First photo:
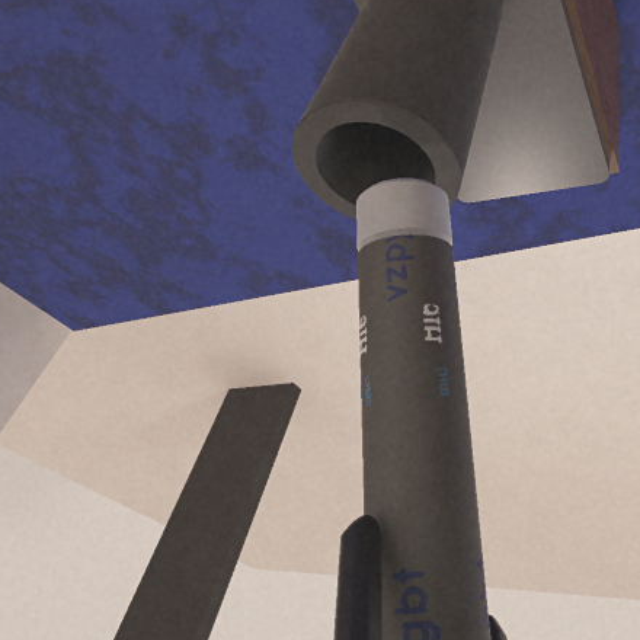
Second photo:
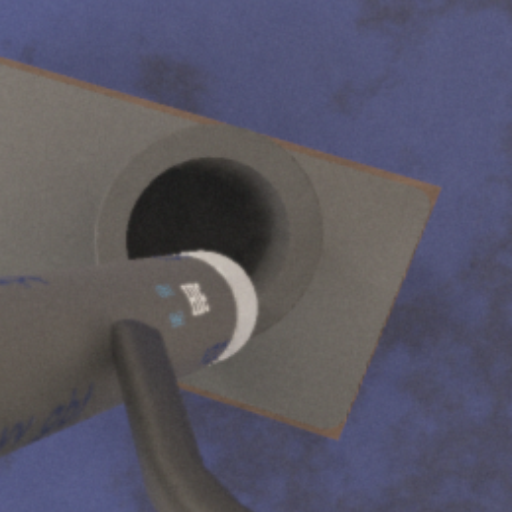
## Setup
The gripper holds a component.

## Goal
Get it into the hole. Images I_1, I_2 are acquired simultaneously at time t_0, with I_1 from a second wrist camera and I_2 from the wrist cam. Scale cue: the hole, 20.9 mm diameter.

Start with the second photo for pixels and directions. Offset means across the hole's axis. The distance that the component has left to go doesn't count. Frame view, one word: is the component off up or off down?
down
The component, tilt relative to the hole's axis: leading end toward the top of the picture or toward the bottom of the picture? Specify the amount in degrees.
up, 0.6 deg
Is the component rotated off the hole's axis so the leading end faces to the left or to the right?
right
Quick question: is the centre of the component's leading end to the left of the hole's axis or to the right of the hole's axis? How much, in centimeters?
left, 0.11 cm
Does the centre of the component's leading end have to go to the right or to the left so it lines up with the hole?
right
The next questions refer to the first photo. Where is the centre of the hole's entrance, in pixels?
(375, 170)
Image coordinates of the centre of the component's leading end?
(402, 196)
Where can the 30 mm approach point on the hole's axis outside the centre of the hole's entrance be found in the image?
(317, 320)
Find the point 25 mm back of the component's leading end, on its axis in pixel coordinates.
(412, 361)
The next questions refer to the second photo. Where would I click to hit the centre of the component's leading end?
(202, 307)
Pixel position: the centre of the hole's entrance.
(206, 237)
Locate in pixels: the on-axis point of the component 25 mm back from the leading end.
(126, 328)
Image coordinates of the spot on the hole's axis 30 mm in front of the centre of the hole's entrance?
(237, 244)
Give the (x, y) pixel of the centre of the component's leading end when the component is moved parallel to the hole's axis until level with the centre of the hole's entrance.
(195, 300)
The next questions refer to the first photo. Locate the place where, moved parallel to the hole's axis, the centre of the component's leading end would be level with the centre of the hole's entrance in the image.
(415, 156)
